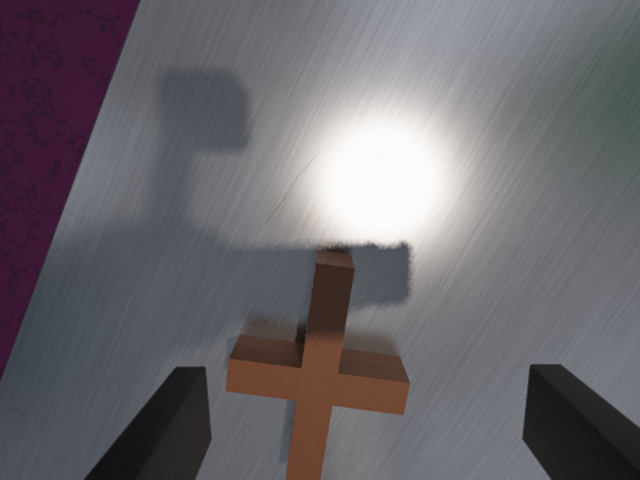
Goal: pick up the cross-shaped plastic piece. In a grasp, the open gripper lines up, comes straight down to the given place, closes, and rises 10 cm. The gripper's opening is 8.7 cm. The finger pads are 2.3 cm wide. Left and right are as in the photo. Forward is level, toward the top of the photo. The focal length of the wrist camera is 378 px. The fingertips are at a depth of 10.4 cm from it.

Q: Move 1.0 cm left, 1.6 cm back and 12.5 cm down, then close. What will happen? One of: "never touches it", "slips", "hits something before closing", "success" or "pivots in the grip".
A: success

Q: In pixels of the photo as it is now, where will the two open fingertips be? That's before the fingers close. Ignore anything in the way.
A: [256, 299] and [398, 298]

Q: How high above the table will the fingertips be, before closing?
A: 2.4 cm
